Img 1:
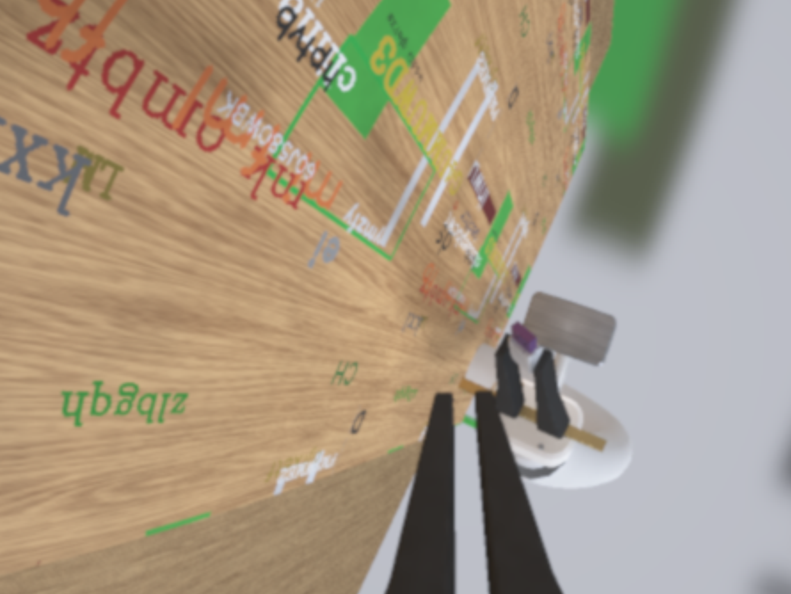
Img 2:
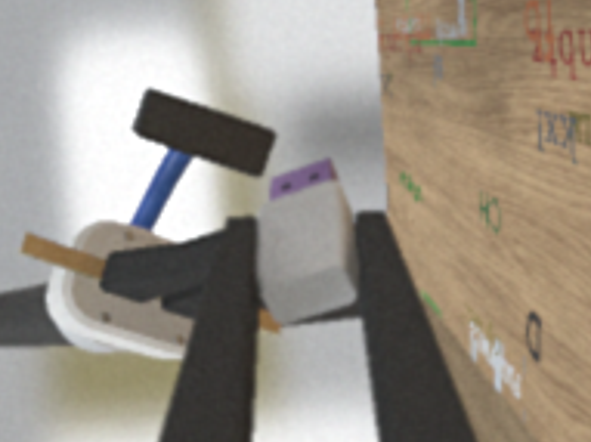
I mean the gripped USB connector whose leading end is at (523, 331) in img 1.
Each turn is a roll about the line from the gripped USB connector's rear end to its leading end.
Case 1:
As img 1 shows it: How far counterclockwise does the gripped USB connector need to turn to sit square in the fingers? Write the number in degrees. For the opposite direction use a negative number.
20
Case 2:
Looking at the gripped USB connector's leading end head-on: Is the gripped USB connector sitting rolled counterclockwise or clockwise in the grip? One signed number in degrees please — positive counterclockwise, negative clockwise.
-20
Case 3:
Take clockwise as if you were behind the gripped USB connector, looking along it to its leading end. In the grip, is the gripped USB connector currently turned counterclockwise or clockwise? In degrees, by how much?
counterclockwise, 20 degrees
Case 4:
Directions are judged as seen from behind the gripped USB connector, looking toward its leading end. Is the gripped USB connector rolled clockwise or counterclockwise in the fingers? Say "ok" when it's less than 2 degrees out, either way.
counterclockwise
